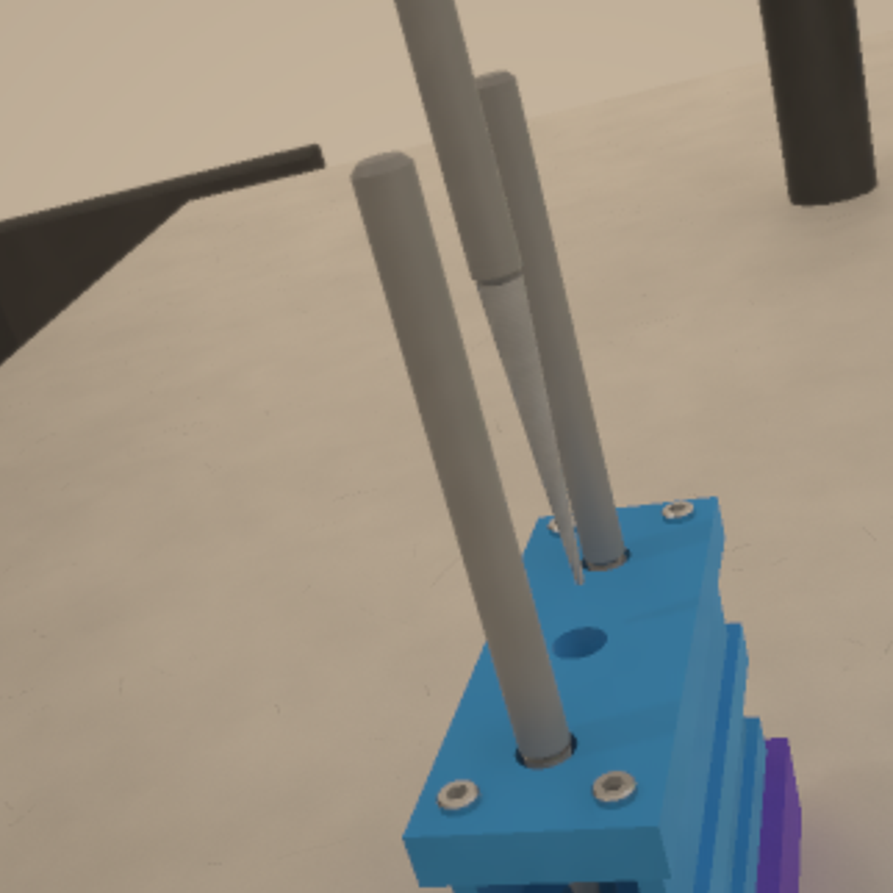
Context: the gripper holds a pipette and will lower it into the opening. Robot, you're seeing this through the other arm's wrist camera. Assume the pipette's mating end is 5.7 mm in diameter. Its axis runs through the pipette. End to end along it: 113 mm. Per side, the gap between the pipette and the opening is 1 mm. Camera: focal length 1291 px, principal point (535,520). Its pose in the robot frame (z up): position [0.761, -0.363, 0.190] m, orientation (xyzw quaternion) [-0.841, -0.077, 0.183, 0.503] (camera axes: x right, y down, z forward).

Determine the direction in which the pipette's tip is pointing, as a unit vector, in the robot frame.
[0.01, 0.01, -1.00]

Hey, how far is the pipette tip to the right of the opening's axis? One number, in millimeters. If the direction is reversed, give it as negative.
+2.1

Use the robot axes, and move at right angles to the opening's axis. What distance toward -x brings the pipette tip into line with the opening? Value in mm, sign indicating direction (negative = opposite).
+1.0

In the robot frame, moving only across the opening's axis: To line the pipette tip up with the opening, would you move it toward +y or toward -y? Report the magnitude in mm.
3.0 mm -y

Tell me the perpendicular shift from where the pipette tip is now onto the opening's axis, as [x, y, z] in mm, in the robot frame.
[-1.0, -3.0, 0.0]

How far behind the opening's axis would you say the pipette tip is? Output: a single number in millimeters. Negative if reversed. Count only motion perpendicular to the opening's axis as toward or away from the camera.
+2.3

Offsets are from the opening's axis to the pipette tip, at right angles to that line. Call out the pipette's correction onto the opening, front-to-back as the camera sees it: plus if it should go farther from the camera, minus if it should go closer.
-2.3 mm
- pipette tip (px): (580,583)
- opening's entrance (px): (579,642)
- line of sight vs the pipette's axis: 61 degrees
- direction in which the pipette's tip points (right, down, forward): [0.24, 0.87, 0.43]
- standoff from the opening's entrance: 7.5 mm
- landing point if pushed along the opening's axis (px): (592,630)
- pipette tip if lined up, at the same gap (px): (566,595)
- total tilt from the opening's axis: 1 degree
